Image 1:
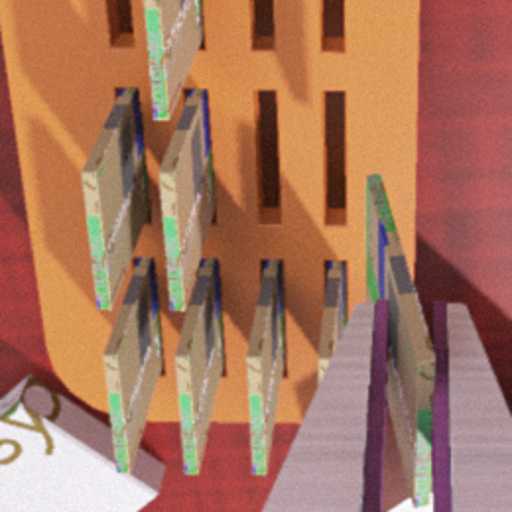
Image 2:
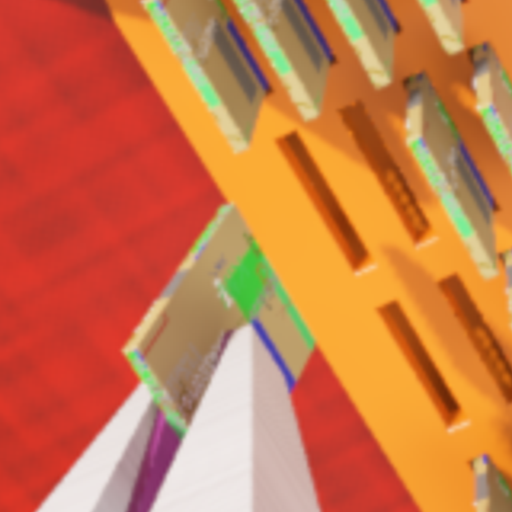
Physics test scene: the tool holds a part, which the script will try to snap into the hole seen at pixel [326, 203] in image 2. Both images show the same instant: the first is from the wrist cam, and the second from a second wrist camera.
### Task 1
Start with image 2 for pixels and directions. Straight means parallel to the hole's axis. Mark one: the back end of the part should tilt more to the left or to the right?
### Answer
right
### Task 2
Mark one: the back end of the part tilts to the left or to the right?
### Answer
left
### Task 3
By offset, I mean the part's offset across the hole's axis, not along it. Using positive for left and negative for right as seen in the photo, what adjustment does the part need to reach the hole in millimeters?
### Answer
-6 mm
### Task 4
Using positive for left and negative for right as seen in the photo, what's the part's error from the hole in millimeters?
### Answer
+6 mm
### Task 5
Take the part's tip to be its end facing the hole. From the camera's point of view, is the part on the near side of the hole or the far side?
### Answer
The far side.
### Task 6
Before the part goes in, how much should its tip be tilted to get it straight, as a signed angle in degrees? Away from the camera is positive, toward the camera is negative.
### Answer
+6°
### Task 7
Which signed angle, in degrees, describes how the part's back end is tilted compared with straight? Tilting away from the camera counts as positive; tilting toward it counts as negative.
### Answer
+6°
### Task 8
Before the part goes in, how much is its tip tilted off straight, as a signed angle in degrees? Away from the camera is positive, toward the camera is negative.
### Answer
-6°
